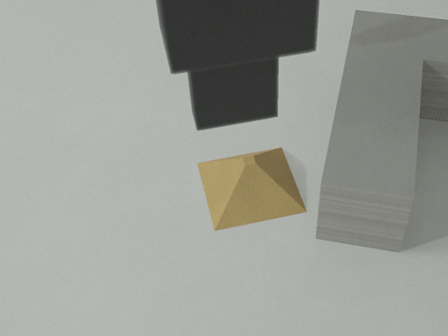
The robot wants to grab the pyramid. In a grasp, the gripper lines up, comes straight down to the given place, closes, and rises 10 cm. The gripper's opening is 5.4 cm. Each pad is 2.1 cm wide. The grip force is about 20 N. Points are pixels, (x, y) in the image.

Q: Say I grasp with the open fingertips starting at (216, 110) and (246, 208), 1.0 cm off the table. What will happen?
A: It slips out of the fingers as they lift.
